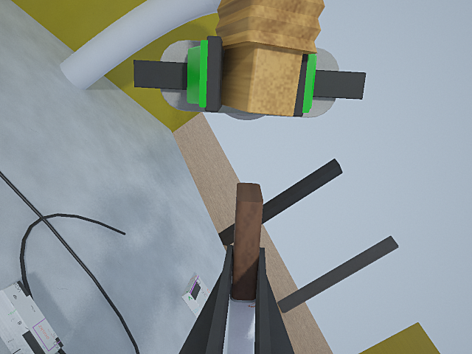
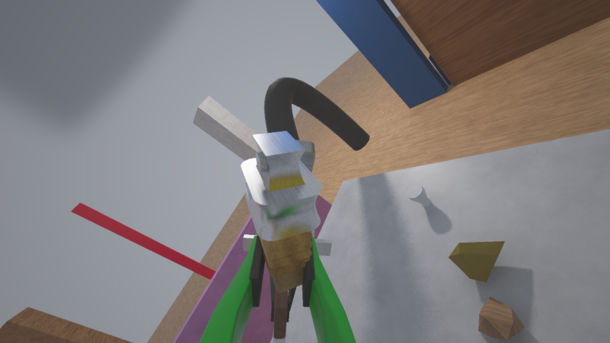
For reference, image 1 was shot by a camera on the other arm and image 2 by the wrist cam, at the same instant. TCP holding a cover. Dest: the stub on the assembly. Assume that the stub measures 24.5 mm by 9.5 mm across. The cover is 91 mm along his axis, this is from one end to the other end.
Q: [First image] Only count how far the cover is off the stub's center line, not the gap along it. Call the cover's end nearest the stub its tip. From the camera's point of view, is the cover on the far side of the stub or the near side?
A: The far side
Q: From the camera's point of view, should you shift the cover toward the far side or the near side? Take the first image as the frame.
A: The near side
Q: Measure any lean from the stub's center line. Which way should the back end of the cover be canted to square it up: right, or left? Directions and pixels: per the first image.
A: It should be canted left.
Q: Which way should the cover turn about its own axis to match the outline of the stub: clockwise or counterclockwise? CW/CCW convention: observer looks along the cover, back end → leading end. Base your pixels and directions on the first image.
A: Clockwise
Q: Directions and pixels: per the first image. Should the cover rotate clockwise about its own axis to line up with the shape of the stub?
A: Yes
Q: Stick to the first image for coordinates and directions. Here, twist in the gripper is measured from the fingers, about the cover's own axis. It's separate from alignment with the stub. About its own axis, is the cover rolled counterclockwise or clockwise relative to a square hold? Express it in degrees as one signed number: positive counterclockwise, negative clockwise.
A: 20
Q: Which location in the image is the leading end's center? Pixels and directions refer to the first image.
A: (253, 109)
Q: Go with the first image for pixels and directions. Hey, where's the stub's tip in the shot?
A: (249, 191)
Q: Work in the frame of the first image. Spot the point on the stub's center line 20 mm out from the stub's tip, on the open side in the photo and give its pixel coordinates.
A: (252, 139)
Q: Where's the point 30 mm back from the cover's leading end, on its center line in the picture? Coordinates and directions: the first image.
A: (263, 23)
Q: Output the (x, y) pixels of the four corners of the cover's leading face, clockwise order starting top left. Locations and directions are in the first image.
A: (218, 104), (257, 107), (294, 116), (247, 112)
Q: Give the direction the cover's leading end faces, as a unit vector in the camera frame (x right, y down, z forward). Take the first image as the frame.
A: [-0.11, 0.96, 0.25]
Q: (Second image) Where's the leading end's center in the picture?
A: (283, 268)
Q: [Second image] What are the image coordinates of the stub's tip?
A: (281, 292)
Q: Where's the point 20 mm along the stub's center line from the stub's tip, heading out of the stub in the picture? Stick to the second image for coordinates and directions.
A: (282, 274)
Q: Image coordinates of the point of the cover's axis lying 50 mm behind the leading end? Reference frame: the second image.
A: (280, 209)
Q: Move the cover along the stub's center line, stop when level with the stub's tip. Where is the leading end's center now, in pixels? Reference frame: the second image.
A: (281, 296)
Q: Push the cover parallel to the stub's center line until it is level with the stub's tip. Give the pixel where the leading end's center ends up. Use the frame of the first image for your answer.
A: (248, 188)
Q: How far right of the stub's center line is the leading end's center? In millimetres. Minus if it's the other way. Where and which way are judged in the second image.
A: 0
